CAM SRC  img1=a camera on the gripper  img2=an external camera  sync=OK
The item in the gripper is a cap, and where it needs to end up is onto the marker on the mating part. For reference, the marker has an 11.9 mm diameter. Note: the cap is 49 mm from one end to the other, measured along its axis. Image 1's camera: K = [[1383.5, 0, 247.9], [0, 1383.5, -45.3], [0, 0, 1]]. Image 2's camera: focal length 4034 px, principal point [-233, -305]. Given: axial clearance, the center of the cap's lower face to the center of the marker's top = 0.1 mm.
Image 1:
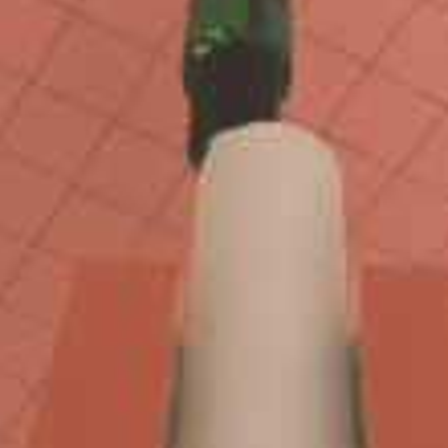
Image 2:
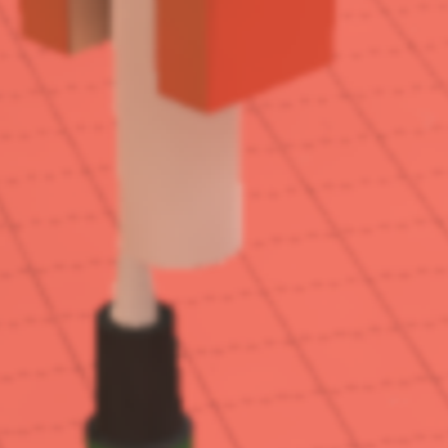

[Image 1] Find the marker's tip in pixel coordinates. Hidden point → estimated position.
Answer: [228, 206]

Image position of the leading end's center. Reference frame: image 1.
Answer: [270, 178]

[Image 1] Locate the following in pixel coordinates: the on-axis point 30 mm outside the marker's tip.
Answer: [216, 408]

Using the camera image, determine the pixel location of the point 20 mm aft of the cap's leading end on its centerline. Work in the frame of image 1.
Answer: [267, 303]

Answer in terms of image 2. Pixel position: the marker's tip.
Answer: [132, 242]

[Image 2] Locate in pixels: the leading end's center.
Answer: [180, 243]

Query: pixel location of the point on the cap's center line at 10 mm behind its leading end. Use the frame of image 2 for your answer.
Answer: [178, 172]

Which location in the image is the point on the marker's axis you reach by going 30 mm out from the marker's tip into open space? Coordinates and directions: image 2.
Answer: [125, 27]

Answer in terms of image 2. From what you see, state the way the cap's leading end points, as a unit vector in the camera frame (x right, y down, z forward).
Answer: [0.06, 0.95, 0.32]

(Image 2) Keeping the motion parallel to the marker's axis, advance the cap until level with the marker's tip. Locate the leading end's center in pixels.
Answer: [180, 244]

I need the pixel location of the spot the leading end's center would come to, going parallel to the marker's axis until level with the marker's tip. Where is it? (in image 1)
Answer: [270, 177]

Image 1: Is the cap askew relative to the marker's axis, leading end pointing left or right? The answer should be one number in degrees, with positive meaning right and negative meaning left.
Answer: 0

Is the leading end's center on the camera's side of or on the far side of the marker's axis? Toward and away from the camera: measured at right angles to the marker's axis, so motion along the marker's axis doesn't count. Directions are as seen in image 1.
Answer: camera's side

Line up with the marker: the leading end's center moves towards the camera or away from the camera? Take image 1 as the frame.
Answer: away
